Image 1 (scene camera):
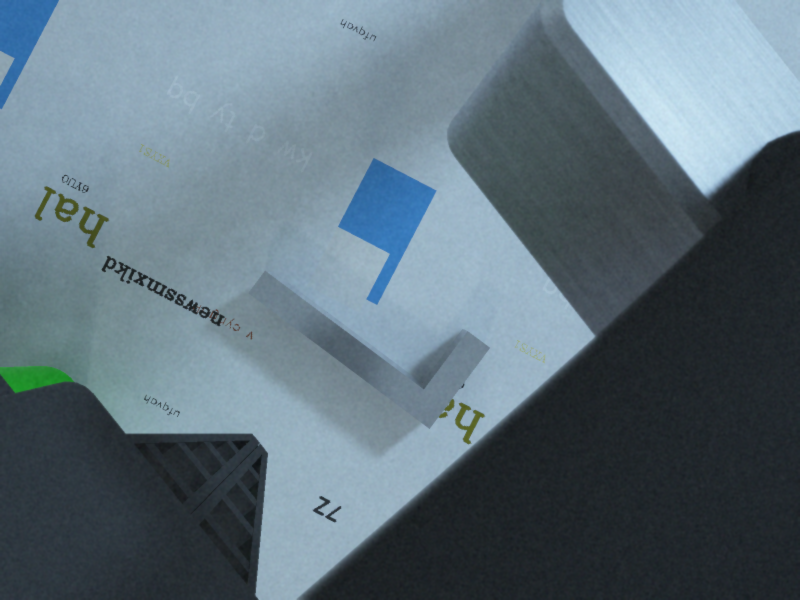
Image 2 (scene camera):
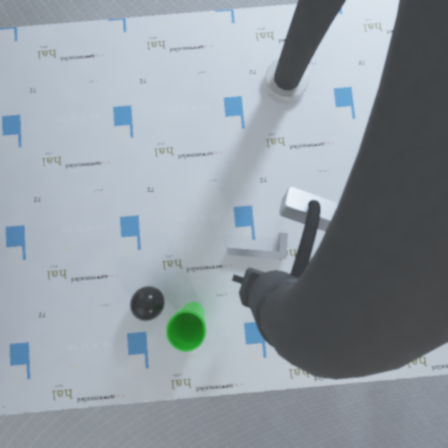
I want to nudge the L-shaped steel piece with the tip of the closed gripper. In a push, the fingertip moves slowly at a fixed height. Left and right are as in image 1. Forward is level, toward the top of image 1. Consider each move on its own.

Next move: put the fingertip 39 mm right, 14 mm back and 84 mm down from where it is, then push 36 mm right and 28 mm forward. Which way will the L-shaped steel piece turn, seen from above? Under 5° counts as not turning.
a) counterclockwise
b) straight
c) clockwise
a

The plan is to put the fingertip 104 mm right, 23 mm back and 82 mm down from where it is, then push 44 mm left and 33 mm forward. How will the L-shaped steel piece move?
It slides along with almost no turn.

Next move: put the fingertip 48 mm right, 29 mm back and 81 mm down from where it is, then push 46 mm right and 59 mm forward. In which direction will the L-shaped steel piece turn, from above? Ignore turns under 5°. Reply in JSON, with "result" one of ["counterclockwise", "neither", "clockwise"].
{"result": "counterclockwise"}

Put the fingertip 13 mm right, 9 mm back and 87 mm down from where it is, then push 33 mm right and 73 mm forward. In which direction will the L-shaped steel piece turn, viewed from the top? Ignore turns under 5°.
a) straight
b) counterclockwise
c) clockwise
c

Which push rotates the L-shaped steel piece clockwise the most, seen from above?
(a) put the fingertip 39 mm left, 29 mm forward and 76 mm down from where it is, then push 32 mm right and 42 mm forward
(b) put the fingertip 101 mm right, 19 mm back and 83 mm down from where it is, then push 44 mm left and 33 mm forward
(a)

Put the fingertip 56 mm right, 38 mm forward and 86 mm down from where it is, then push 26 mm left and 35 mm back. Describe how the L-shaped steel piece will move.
It slides, and turns clockwise by about 15° (seen from above).

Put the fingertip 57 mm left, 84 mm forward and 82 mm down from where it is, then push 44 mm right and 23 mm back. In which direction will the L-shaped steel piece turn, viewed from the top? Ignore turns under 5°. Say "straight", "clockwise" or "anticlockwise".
straight

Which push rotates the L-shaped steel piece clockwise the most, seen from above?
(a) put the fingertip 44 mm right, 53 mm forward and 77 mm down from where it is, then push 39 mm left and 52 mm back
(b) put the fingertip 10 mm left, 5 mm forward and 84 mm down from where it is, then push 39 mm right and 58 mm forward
(b)

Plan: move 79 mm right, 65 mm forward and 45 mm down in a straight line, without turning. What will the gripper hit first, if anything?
Nothing

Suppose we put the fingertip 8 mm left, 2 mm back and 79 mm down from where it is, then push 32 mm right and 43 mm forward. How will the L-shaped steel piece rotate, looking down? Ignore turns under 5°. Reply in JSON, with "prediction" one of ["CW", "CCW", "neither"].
{"prediction": "CW"}

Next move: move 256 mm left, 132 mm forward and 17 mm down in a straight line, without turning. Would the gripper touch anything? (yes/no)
no

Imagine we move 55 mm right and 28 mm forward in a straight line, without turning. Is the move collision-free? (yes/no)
yes

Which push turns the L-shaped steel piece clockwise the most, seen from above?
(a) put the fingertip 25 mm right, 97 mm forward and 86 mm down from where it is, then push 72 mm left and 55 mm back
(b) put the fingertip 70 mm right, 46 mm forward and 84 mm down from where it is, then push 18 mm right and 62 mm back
(b)

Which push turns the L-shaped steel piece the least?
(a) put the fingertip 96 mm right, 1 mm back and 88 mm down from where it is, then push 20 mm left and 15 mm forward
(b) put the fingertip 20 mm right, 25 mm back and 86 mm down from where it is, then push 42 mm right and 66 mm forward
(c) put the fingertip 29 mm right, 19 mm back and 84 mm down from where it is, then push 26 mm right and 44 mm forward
(a)
